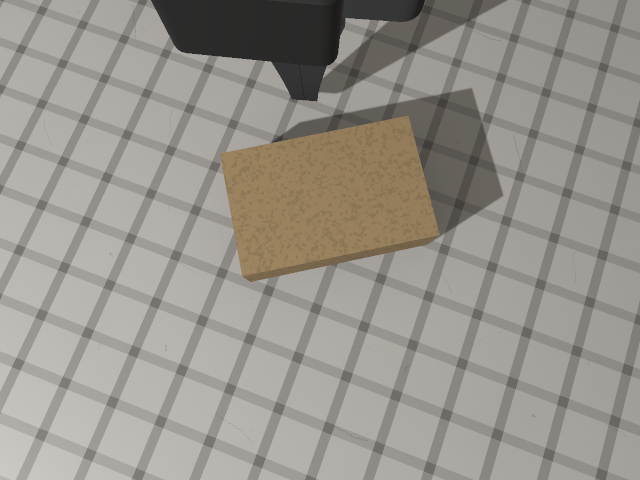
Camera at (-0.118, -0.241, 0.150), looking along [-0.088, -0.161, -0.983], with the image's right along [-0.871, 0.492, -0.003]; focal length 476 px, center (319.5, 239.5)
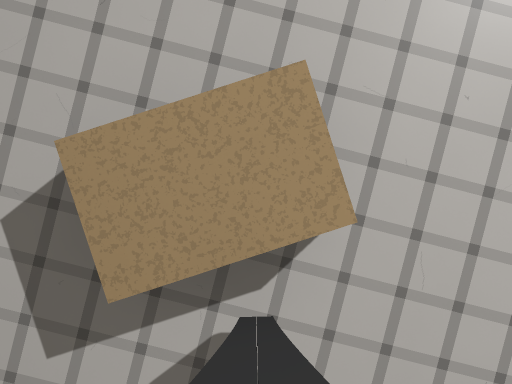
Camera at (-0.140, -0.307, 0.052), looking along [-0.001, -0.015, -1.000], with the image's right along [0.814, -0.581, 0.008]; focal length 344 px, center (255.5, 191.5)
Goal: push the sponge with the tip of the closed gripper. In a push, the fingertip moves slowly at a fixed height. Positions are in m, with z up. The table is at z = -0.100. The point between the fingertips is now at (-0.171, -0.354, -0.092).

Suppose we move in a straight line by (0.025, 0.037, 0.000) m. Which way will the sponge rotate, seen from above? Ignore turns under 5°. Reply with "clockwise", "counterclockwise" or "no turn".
counterclockwise

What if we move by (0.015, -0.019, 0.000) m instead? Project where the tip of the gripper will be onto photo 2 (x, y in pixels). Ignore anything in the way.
(312, 336)

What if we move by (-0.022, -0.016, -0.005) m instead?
(237, 374)
